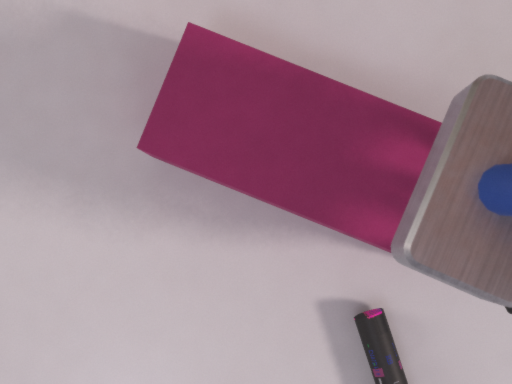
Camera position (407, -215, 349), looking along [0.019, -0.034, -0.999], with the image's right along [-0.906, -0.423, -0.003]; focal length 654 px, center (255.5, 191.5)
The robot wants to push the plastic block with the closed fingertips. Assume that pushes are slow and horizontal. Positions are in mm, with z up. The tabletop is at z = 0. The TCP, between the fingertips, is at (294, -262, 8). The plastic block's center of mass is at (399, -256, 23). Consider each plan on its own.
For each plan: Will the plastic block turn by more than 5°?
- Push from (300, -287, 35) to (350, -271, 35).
No
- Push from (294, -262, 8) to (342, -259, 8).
No
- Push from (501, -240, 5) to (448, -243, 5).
No
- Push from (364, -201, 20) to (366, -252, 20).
Yes
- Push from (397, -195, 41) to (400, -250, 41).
No
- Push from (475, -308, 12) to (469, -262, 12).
Yes
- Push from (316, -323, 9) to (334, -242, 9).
Yes
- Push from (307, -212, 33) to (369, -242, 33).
Yes
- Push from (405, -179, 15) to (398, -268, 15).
No
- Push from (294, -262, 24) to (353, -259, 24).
No
